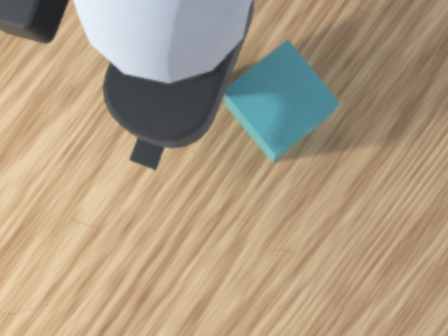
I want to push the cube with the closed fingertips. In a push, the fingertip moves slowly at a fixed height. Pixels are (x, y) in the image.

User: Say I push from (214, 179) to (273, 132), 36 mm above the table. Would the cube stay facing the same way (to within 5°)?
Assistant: No.
